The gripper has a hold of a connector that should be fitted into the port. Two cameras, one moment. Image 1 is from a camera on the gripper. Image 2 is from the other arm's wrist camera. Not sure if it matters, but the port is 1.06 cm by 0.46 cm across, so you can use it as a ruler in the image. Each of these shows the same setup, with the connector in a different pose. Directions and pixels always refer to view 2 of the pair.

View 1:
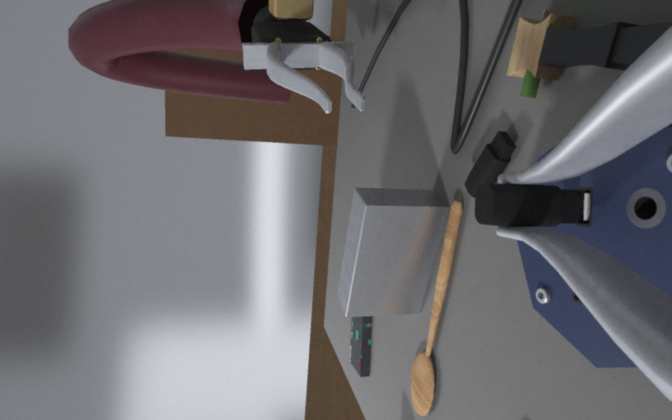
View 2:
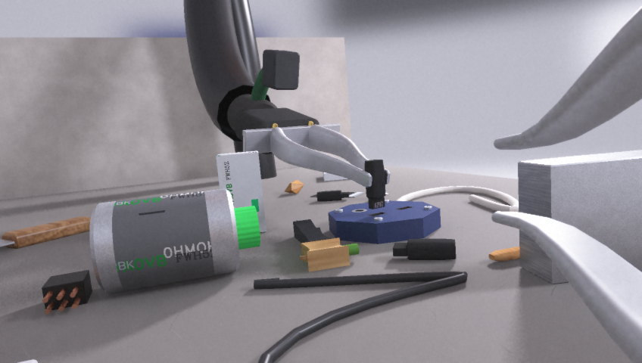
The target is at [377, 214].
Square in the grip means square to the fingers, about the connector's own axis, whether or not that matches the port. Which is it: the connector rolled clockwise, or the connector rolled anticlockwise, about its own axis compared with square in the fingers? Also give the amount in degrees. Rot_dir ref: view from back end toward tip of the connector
0 degrees
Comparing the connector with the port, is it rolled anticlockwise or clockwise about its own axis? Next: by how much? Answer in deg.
0 degrees
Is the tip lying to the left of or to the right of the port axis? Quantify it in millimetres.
0 mm
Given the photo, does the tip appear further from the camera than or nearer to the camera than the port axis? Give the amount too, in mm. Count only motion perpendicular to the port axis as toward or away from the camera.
0 mm
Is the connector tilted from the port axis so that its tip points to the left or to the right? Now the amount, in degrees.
0 degrees
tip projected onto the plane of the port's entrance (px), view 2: [377, 214]

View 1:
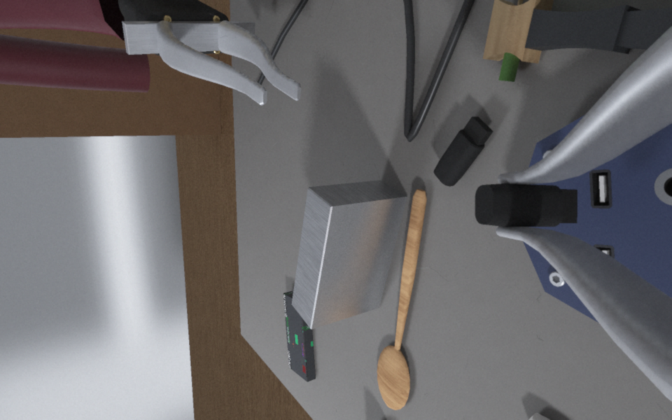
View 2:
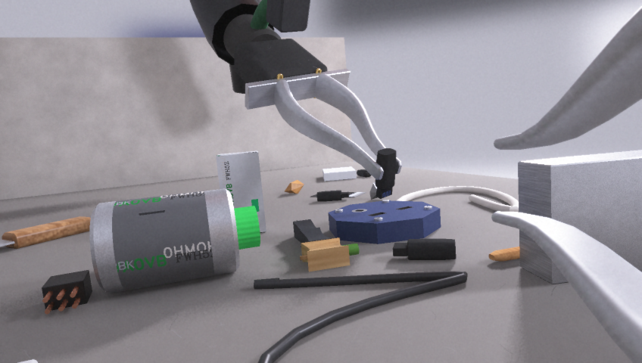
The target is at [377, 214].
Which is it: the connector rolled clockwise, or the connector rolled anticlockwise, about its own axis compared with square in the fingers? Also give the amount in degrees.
anticlockwise, 2 degrees
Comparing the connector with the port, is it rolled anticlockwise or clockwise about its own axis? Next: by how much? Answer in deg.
anticlockwise, 2 degrees
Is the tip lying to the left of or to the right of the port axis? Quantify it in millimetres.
right, 5 mm
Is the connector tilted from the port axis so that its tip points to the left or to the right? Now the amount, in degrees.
left, 6 degrees
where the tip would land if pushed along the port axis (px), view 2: [385, 213]

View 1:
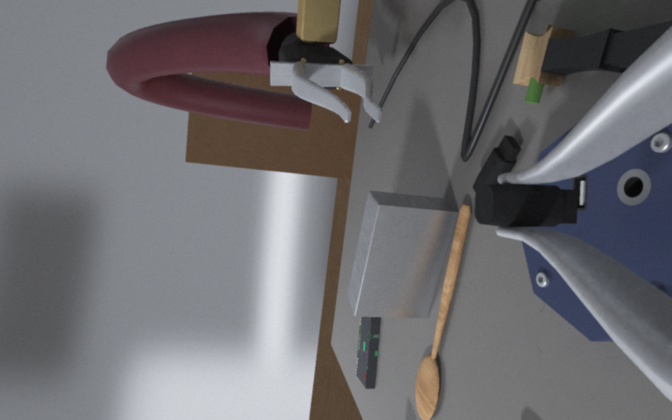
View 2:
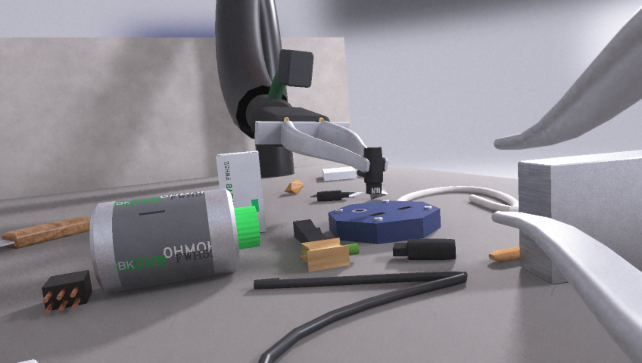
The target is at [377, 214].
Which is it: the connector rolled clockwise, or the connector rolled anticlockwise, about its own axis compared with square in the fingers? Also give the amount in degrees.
0 degrees
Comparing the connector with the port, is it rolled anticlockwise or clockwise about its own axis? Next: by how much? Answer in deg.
clockwise, 4 degrees
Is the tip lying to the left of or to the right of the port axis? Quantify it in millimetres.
left, 1 mm
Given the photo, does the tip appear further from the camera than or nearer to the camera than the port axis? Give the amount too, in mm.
further, 12 mm
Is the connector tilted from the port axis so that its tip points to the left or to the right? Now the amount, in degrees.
left, 2 degrees
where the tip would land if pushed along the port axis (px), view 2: [375, 210]

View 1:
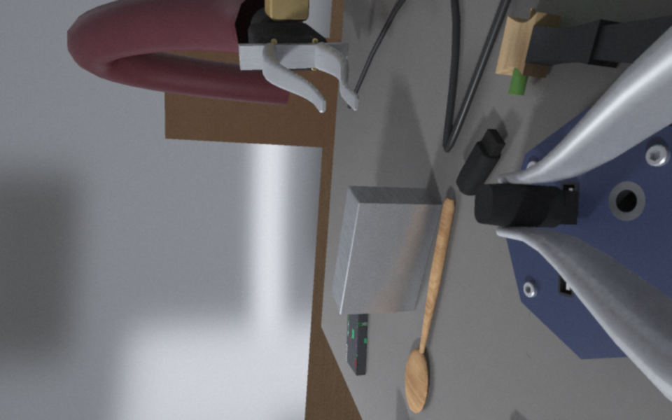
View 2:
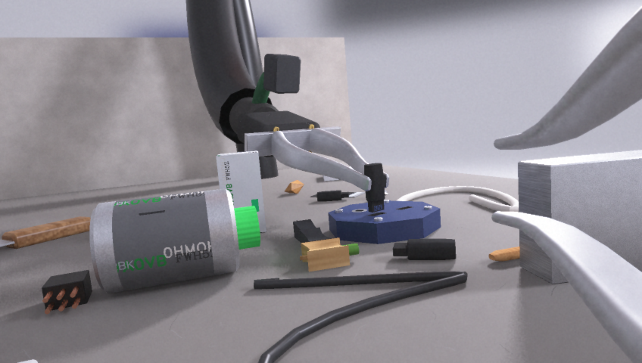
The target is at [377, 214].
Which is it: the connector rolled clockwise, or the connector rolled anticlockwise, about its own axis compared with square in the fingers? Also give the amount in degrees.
0 degrees
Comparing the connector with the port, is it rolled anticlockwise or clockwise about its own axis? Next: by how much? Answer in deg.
0 degrees
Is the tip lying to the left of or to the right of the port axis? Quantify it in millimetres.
0 mm
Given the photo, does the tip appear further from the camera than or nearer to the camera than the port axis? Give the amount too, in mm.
further, 4 mm
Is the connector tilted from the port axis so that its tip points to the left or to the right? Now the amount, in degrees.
0 degrees
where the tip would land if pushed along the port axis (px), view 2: [376, 213]
